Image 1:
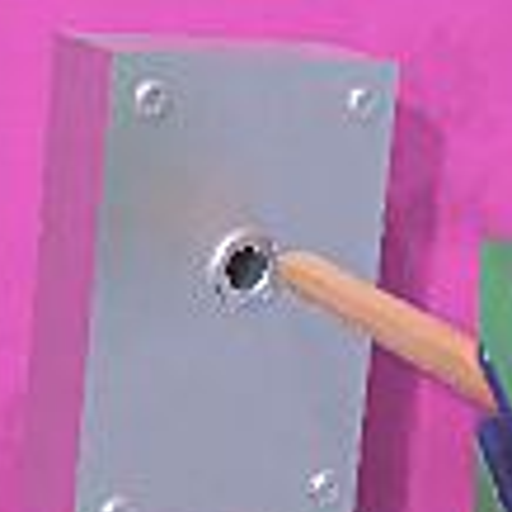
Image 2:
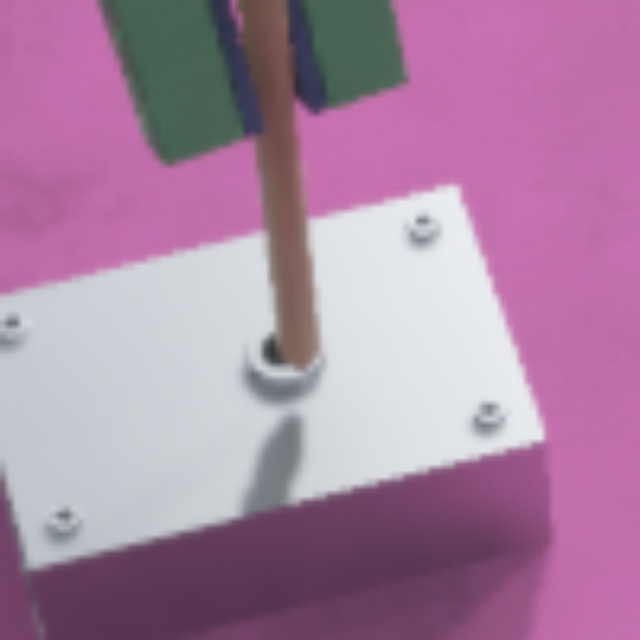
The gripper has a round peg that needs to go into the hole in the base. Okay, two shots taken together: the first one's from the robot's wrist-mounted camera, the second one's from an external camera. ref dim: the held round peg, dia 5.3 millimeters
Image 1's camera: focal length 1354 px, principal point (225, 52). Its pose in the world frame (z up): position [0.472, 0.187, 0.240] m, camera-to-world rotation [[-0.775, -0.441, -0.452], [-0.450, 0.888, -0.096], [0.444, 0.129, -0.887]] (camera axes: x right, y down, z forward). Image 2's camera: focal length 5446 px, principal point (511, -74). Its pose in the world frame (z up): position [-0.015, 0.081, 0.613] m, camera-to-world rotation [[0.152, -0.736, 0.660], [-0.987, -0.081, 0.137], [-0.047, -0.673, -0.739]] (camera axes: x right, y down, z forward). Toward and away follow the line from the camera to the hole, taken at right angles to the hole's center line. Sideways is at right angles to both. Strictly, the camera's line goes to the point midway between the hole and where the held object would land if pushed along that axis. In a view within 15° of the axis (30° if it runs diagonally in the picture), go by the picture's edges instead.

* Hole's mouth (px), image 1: (247, 269)
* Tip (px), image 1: (287, 264)
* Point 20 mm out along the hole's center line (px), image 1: (327, 317)
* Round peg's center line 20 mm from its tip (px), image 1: (370, 310)
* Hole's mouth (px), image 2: (285, 348)
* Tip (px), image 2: (301, 362)
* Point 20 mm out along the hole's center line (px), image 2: (272, 245)
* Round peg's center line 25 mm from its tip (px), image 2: (286, 229)
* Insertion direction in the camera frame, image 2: [0.05, 0.67, 0.74]
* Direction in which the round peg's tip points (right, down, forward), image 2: [0.04, 0.69, 0.73]
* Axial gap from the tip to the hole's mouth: 2.3 mm
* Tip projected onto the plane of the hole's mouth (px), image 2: (302, 374)
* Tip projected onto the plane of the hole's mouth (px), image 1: (279, 259)
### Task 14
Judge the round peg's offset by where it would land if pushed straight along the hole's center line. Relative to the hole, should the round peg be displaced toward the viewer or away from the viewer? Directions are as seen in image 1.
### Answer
Toward the viewer
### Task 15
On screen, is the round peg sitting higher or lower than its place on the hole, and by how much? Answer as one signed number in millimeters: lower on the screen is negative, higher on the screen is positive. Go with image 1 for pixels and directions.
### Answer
+3.1 mm
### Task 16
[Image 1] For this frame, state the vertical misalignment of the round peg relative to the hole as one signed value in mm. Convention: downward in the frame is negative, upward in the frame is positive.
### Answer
+3.1 mm
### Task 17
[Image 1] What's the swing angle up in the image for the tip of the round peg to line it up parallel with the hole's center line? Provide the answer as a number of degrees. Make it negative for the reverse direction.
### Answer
0
